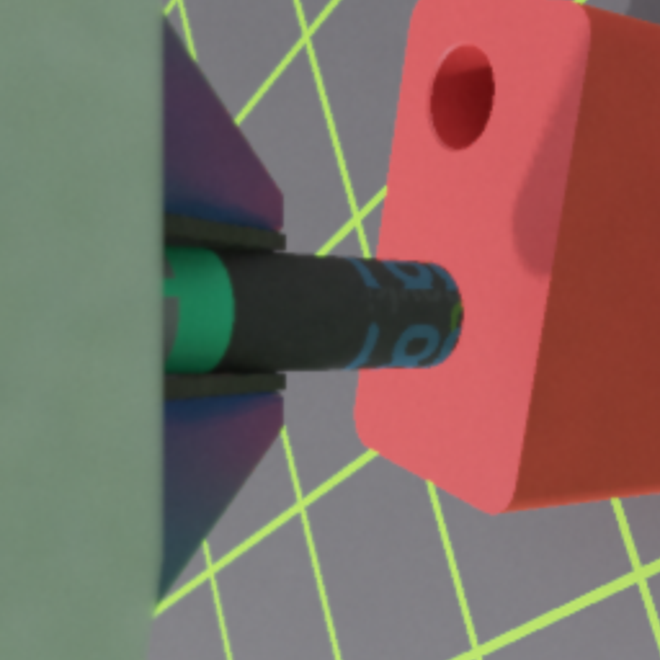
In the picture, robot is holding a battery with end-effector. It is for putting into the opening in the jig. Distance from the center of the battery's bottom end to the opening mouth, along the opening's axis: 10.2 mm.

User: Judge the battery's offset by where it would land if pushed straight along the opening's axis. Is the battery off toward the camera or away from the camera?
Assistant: toward the camera

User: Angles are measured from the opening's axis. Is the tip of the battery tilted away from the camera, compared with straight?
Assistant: Yes
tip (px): (430, 315)
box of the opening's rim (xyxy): [428, 44, 492, 148]
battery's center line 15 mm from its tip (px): (302, 312)
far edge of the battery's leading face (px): (397, 308)
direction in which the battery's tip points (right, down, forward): [0.64, 0.00, 0.77]
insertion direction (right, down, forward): [0.70, 0.00, 0.71]
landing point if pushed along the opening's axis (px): (509, 316)
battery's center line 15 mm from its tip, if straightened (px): (294, 312)
